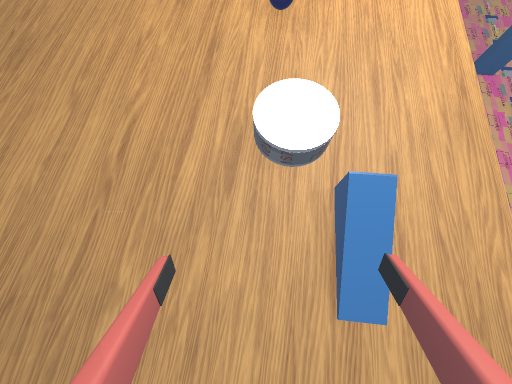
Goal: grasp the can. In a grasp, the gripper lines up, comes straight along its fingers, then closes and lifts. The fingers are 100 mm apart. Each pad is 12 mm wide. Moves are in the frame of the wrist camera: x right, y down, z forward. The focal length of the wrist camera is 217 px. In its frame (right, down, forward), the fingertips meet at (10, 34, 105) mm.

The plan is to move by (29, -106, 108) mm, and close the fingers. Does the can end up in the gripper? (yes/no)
yes
